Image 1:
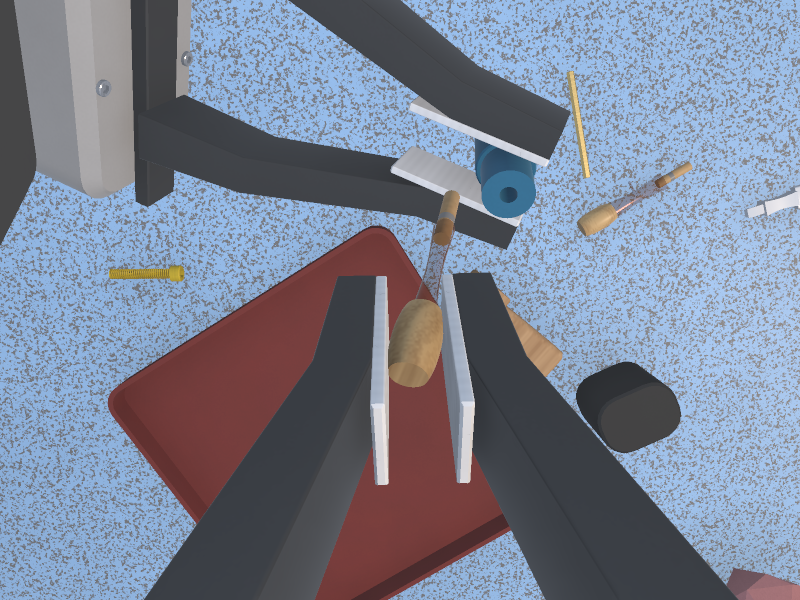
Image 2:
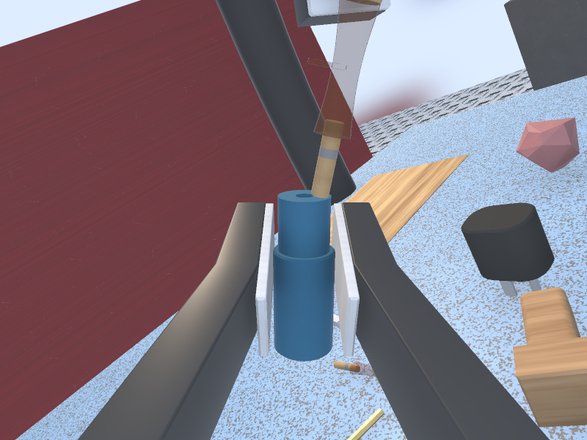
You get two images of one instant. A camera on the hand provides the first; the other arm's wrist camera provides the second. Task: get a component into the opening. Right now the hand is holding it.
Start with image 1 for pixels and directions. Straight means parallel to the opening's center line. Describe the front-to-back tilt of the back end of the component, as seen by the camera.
Leaning away from the camera
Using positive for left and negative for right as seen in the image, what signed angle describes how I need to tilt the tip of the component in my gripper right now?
8°
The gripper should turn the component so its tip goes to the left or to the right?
So the tip goes to the left.
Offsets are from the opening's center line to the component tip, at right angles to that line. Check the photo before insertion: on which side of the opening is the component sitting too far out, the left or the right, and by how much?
The left, 14.6 mm
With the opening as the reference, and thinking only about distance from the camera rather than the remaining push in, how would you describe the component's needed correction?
Further from the camera
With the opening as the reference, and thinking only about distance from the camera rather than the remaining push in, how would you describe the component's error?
Closer to the camera than the target
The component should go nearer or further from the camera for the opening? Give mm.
Further, 2.4 mm.
